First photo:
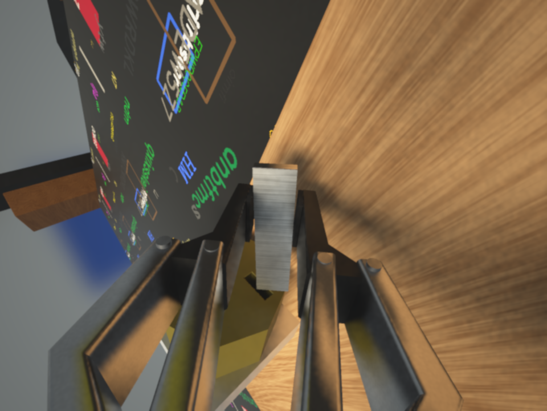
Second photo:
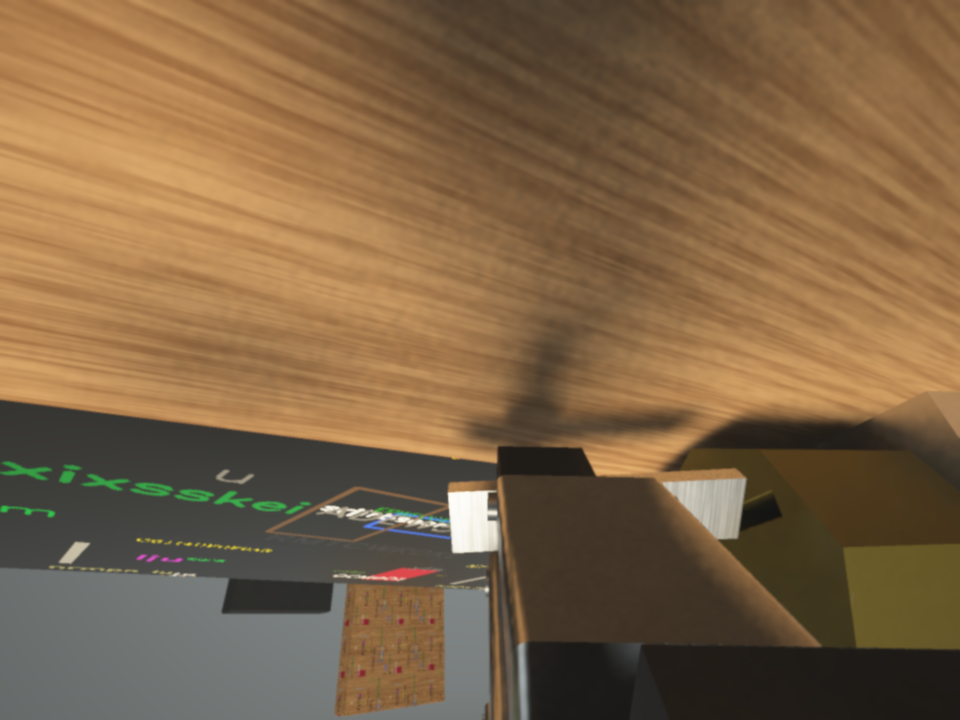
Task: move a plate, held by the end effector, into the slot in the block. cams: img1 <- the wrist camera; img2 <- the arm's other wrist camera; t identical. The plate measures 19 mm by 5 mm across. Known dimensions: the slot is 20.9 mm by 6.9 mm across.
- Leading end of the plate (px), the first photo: (272, 287)
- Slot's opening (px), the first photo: (258, 285)
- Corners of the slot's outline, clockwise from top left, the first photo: (244, 277), (251, 272), (272, 293), (265, 299)
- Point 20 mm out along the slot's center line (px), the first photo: (261, 267)
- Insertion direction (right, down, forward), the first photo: [-0.13, 0.74, 0.66]
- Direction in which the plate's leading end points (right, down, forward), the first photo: [-0.02, 0.83, 0.56]
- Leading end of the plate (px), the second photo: (737, 503)
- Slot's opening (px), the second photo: (751, 513)
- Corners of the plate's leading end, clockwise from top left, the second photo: (736, 468), (747, 478), (738, 538), (728, 526)
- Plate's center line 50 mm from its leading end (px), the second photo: (558, 512)
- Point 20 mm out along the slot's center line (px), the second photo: (692, 514)
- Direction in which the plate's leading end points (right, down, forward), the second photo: [1.00, -0.05, 0.01]
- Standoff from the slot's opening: 13.3 mm
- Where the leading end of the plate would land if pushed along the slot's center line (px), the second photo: (779, 502)
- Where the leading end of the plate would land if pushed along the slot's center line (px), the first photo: (270, 298)
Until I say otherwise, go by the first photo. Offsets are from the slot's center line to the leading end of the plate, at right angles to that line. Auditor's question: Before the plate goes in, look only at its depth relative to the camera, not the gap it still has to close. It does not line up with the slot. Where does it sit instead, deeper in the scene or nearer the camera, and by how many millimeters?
Nearer the camera, 7.0 mm
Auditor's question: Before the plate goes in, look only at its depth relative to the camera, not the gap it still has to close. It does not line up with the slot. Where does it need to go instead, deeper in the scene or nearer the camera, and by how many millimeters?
Deeper in the scene, 7.0 mm
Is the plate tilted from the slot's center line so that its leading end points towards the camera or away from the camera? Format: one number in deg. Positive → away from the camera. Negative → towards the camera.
-6
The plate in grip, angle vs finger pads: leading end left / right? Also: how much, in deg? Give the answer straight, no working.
Right, 3°
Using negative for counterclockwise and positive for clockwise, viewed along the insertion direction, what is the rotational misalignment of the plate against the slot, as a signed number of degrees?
-40°
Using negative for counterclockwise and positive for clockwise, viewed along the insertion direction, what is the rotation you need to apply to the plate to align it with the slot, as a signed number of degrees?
+40°
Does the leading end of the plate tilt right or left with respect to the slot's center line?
Right
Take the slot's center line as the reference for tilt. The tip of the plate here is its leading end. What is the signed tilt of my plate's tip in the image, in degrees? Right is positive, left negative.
8°
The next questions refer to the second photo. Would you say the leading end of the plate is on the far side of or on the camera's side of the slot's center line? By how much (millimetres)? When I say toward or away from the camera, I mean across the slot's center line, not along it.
Camera's side, 11.3 mm
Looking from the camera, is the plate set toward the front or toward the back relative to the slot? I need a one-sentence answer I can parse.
It is set toward the front.
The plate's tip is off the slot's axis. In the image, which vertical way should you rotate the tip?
Down
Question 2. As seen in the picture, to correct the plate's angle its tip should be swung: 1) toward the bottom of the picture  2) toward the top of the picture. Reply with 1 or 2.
1
